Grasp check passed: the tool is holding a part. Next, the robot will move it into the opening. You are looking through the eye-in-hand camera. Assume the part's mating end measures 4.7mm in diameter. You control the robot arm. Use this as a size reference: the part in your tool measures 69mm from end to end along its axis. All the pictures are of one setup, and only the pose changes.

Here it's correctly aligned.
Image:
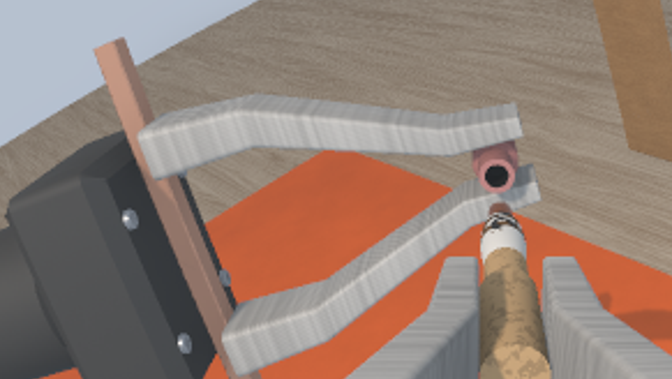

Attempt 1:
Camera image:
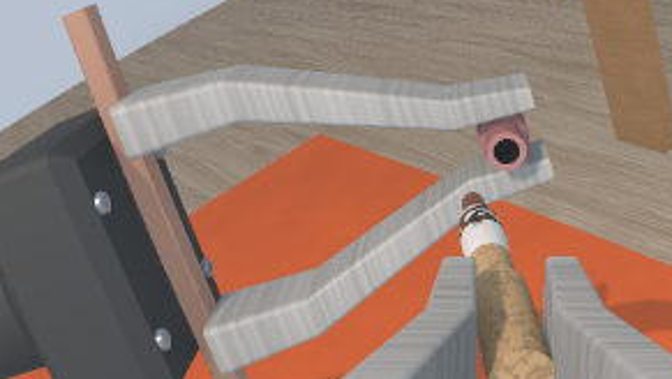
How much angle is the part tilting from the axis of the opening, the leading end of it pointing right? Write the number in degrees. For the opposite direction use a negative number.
-4
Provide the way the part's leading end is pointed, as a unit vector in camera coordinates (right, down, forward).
[-0.09, -0.47, 0.88]
